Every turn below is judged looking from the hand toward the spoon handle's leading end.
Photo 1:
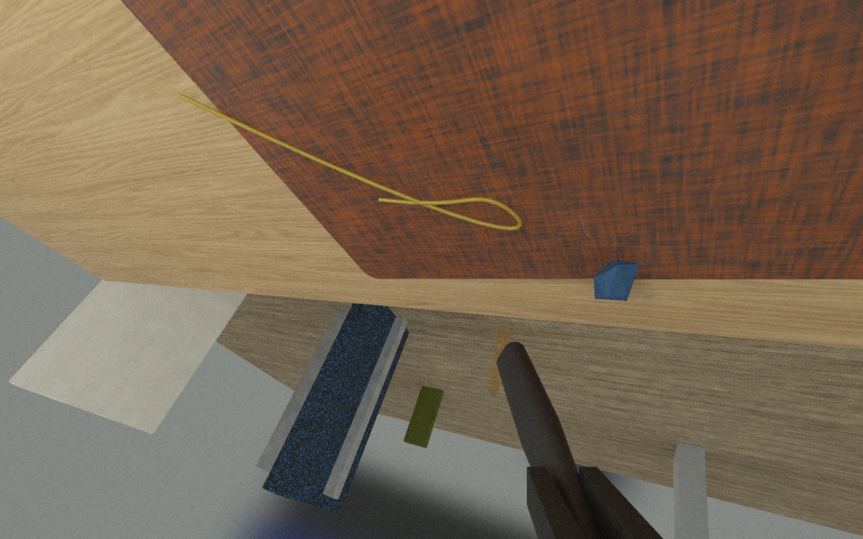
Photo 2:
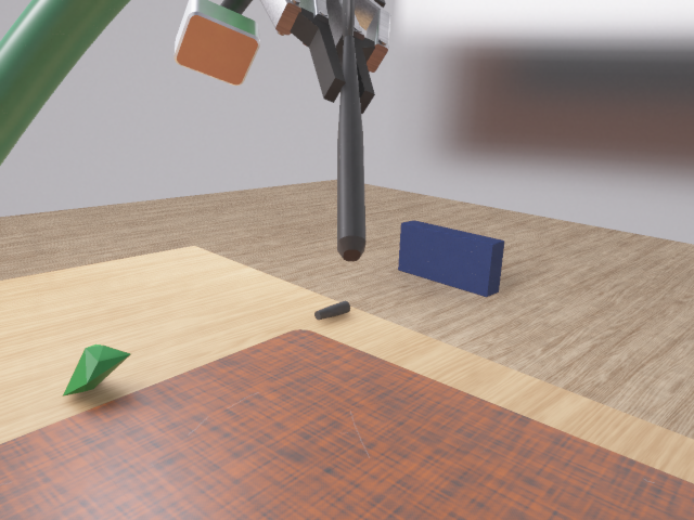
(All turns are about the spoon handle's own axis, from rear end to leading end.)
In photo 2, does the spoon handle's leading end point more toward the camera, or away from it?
Toward

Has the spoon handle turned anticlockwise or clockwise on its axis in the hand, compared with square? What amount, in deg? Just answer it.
Clockwise, 27°

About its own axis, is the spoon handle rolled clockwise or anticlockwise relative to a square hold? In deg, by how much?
Clockwise, 27°
